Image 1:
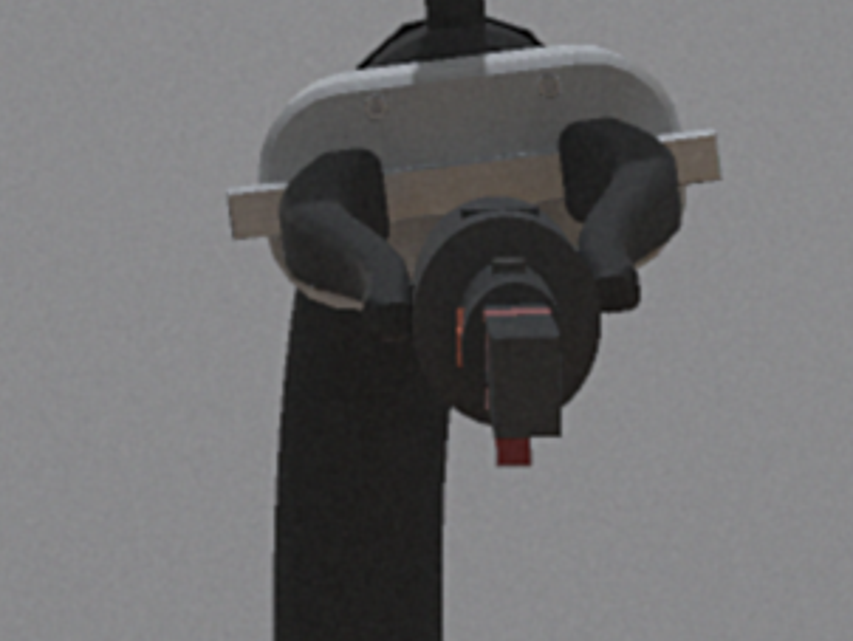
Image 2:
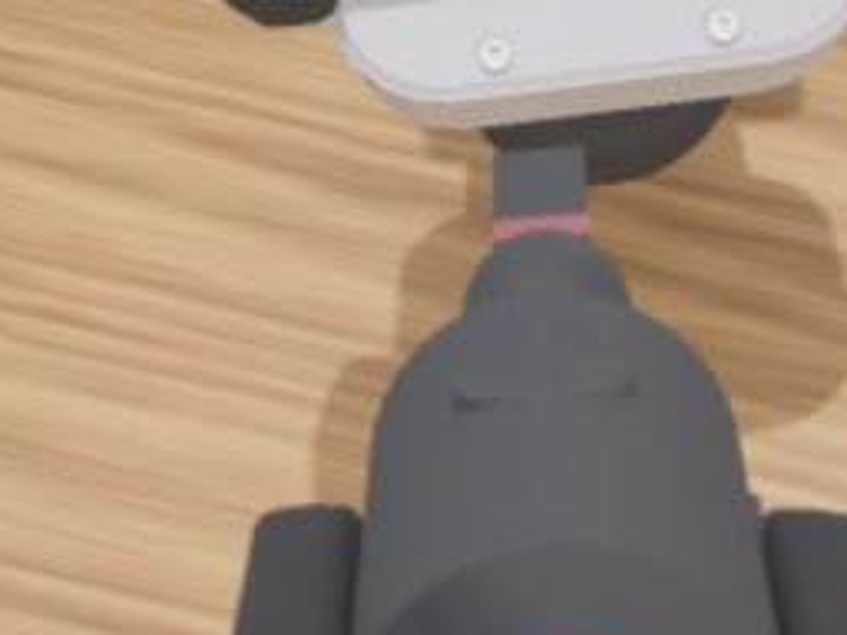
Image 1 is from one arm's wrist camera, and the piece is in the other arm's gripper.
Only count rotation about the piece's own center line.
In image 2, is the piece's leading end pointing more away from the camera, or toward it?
away

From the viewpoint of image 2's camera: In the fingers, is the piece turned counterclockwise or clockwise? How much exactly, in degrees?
counterclockwise, 6 degrees

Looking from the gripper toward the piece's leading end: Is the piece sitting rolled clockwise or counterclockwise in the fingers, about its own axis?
counterclockwise

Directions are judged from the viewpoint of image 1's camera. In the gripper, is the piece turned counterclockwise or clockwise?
clockwise
